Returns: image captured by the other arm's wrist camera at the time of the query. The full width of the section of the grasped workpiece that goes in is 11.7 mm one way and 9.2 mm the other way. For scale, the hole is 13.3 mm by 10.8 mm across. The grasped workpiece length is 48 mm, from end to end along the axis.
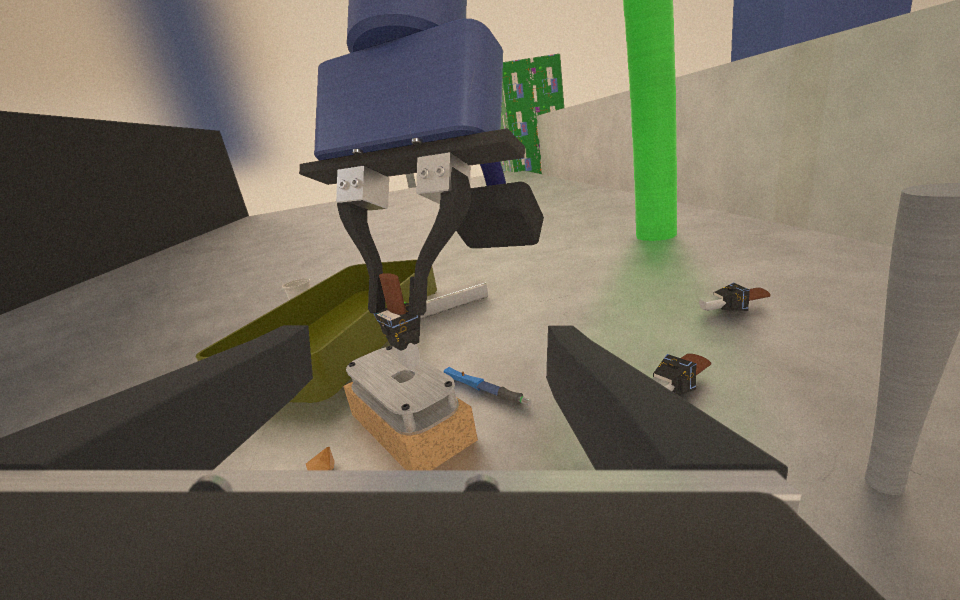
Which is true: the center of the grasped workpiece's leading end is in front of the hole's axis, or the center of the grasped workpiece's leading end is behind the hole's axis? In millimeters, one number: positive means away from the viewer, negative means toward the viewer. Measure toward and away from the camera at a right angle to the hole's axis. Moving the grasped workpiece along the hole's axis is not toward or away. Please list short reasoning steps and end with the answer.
Tip at (410, 364), hole at (402, 376)
Gap along the axis ≈ 12.5 mm
Pushed straight in, it lands at (415, 385)
Its miss has a component of 12.8 px toward the viewer
Scale that way ≈ 0.92 px/mm
Offset = 12.8 / 0.92 = 13.9 mm
Final answer: -13.9
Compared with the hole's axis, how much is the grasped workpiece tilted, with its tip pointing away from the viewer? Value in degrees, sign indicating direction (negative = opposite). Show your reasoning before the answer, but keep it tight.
Tip at (410, 364)
30 mm back along its center line: (396, 310)
If it were straight, that would be at (396, 310)
The difference has a component of 0.0 px away from the viewer
At about 0.7 px/mm, that's 0.0 / 0.7 = 0.0 mm
Its top leans asin(0.0 / 30) = 0° that way
Final answer: 0
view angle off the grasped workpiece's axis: 63°
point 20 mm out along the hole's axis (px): (394, 343)
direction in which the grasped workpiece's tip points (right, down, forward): [0.15, 0.92, 0.35]
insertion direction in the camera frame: [0.15, 0.92, 0.35]
